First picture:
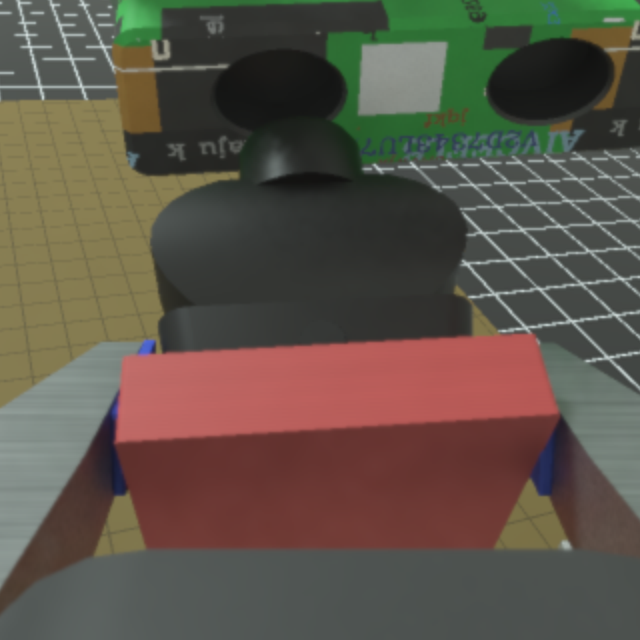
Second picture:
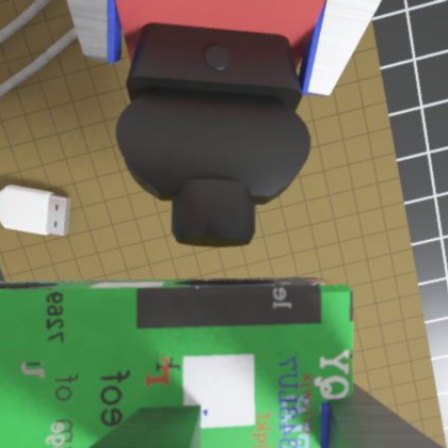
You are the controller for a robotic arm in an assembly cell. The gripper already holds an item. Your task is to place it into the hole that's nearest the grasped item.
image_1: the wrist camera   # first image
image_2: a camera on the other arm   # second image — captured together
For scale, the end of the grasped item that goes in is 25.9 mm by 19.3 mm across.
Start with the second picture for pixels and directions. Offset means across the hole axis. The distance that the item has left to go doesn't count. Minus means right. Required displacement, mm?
-3.4 mm

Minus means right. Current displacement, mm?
3.4 mm

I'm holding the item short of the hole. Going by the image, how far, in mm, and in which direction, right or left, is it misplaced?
3.4 mm, left

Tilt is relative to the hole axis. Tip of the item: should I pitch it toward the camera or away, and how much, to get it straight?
Away, 9°

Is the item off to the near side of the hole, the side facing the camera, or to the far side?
far
